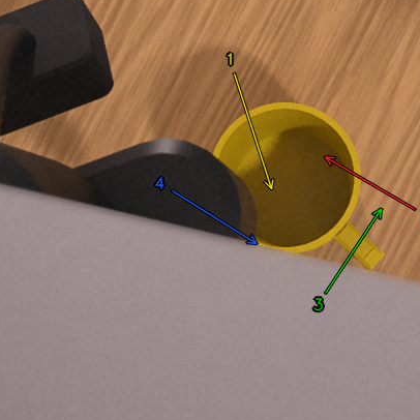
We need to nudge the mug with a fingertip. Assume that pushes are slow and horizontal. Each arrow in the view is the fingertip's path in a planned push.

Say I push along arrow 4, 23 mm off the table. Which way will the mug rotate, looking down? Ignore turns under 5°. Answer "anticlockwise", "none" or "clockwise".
anticlockwise
